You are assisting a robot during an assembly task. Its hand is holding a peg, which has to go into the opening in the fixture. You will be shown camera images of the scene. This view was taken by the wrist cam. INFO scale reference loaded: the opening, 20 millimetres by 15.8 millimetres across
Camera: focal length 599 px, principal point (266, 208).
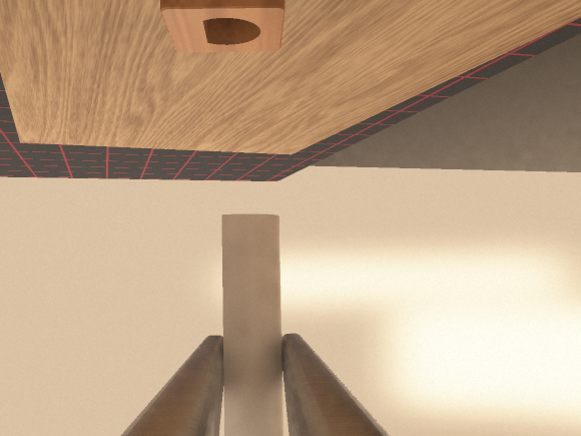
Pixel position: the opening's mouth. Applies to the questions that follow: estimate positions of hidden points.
(225, 32)

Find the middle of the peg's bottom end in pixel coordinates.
(243, 216)

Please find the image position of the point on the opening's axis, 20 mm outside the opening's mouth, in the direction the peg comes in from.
(226, 100)

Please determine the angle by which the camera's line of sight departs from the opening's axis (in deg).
68 degrees

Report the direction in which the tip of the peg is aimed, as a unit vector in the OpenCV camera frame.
[-0.02, -1.00, 0.09]

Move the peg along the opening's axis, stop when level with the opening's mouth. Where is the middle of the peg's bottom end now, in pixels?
(240, 31)

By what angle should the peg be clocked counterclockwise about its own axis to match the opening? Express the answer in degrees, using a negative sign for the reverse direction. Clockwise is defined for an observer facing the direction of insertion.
0

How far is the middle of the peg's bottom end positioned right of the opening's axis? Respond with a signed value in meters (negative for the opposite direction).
0.0043

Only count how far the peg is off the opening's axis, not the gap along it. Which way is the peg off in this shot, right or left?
It's off to the right.

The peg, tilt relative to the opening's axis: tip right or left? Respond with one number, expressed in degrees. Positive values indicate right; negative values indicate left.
0
